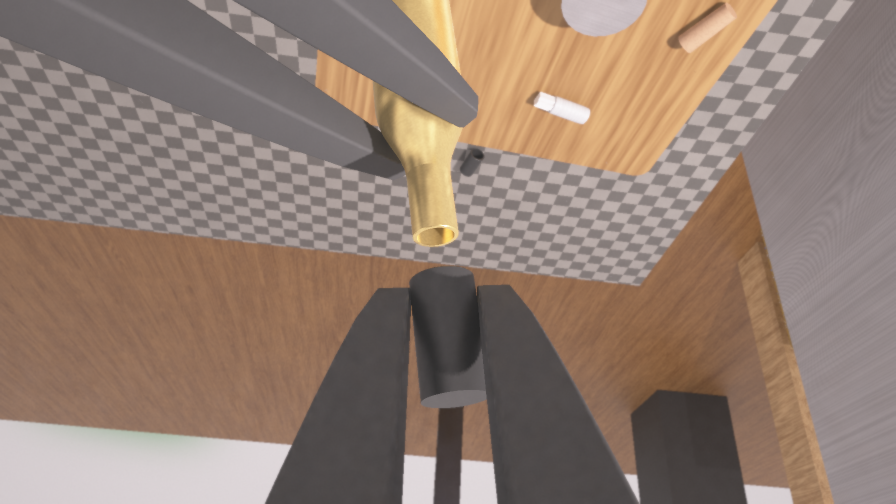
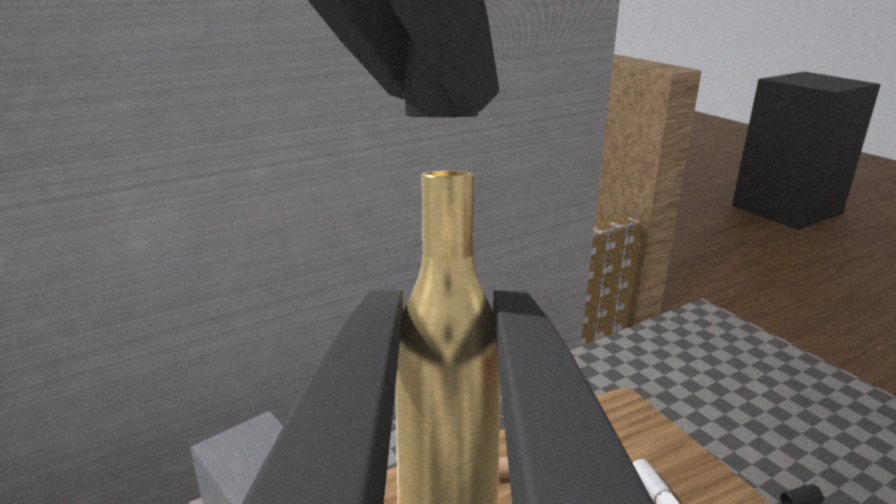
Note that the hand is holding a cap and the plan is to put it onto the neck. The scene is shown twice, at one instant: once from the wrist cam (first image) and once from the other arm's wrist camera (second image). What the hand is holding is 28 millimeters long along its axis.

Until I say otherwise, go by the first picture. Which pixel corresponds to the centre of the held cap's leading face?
(441, 279)

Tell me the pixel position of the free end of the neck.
(435, 236)

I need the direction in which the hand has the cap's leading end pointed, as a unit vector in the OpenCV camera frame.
[-0.11, -0.89, 0.43]

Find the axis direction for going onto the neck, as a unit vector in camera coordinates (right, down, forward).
[-0.11, -0.89, 0.43]

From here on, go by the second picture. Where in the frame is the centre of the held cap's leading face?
(441, 116)

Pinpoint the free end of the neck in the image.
(448, 173)

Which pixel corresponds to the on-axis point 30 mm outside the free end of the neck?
(447, 21)

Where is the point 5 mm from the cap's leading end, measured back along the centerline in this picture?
(441, 90)

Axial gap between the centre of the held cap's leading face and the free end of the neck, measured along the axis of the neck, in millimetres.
11.7 mm

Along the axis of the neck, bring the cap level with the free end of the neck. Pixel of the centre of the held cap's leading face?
(442, 174)

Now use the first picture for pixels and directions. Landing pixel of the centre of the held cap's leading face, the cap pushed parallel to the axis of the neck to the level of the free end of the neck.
(435, 233)

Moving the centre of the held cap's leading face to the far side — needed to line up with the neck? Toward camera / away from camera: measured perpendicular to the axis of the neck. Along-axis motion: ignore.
yes

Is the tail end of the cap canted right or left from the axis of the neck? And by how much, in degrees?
0°
